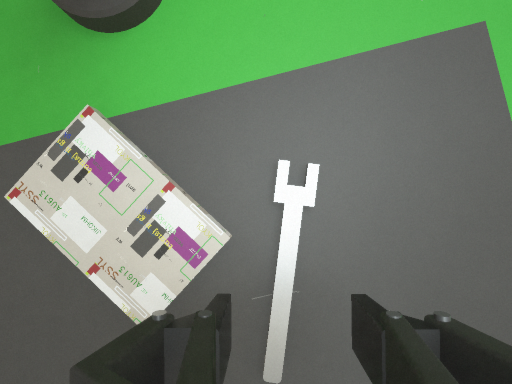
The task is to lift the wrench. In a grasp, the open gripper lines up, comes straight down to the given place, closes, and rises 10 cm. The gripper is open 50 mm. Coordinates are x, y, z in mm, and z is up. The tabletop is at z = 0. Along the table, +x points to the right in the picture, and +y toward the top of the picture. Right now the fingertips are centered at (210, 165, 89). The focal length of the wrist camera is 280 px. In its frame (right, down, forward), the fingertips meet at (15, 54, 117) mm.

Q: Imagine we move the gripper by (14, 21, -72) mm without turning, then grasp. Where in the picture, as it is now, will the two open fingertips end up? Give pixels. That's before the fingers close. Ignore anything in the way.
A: (265, 242) and (339, 242)

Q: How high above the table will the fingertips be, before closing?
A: 17 mm

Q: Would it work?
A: No

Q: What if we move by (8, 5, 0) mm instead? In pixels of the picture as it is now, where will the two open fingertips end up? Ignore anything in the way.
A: (249, 308) and (370, 308)

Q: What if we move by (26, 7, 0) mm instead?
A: (294, 306) and (416, 306)
